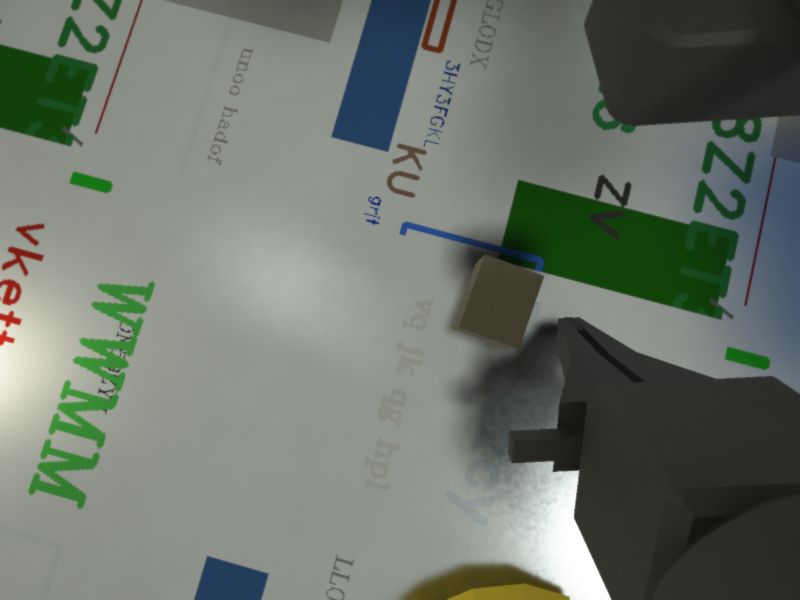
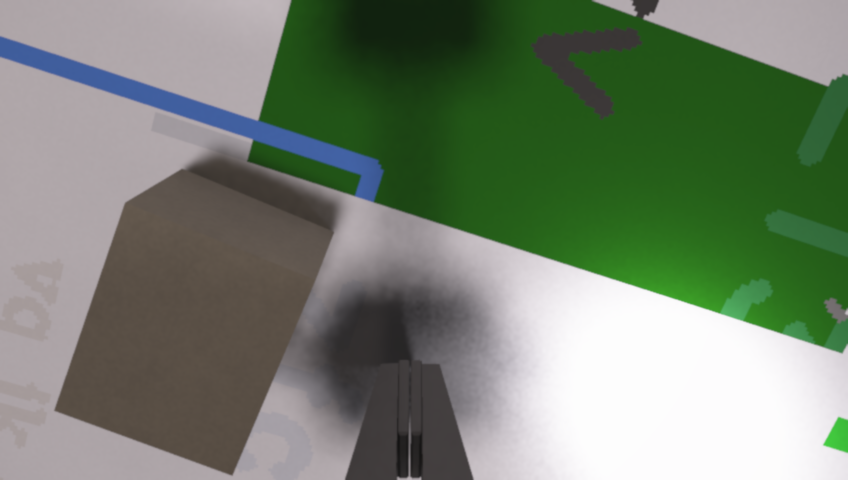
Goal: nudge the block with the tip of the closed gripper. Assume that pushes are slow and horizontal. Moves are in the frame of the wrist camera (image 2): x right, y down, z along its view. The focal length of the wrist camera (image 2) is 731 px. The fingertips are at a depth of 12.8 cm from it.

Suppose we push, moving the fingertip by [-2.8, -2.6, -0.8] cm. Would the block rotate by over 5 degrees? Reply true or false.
true
